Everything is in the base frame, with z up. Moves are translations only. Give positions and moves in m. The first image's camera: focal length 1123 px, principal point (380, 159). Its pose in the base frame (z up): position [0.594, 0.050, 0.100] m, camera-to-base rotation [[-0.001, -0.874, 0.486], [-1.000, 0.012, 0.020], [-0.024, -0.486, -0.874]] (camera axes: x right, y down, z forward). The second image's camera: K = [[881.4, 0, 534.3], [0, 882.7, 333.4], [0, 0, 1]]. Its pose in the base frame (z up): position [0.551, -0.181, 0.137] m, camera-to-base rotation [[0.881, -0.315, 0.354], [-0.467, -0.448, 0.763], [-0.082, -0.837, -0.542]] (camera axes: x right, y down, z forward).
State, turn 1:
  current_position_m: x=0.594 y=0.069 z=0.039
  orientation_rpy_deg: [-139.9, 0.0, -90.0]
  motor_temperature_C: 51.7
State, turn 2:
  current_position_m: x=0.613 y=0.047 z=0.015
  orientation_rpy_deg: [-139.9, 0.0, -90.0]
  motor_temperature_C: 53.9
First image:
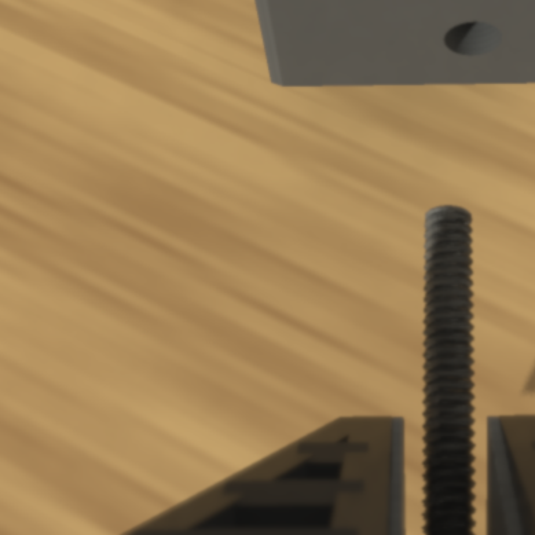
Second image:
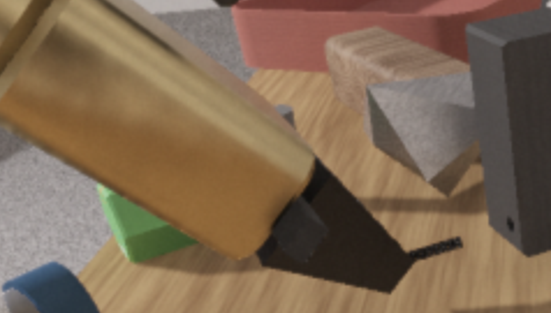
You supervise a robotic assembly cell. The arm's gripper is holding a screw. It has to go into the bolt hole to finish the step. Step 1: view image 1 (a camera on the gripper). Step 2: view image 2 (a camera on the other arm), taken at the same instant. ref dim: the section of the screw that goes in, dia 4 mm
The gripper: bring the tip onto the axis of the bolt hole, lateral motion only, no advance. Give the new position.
x=0.613 y=0.044 z=0.017
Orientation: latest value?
[-139.9, 0.0, -90.0]
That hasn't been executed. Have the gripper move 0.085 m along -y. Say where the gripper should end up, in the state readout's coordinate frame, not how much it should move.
x=0.613 y=-0.038 z=0.015
